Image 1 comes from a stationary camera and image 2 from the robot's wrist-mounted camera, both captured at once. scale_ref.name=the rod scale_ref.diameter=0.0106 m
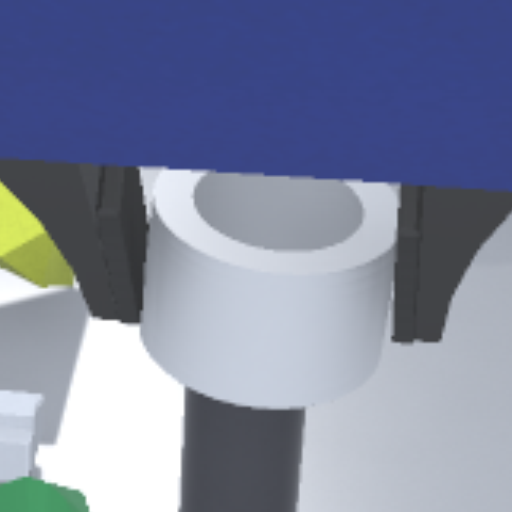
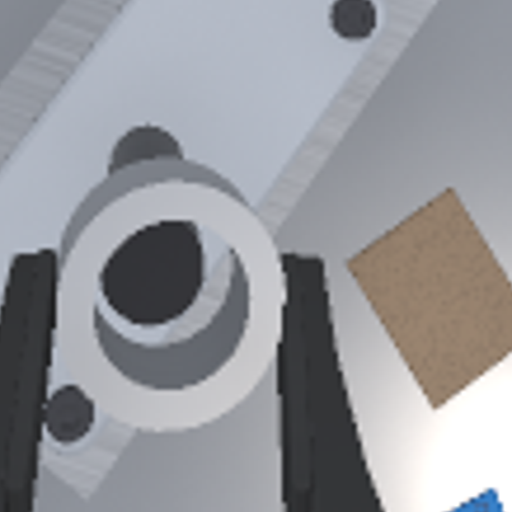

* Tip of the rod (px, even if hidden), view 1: x=249, y=349
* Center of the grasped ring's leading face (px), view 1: x=260, y=338
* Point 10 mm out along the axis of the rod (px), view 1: x=255, y=250
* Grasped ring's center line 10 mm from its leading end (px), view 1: x=273, y=239
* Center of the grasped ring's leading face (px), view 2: x=161, y=267
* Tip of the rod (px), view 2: x=152, y=268
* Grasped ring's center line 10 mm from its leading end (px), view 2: x=169, y=294
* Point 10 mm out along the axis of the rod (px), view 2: x=153, y=295
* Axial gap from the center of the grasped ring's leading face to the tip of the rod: 1.1 mm
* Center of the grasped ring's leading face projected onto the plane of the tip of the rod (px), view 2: x=161, y=265
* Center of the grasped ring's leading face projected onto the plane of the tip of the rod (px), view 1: x=259, y=348

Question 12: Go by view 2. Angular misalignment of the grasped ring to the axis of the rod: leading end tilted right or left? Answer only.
Left

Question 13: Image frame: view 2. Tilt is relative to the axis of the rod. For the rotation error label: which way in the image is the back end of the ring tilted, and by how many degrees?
Right, 3°

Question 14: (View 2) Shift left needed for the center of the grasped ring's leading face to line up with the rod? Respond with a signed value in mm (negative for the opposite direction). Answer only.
0.9

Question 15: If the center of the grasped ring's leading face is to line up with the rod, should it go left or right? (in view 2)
Left

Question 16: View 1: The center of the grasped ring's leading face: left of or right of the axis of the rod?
Right

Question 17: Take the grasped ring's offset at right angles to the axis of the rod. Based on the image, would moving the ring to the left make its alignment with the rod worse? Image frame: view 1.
No
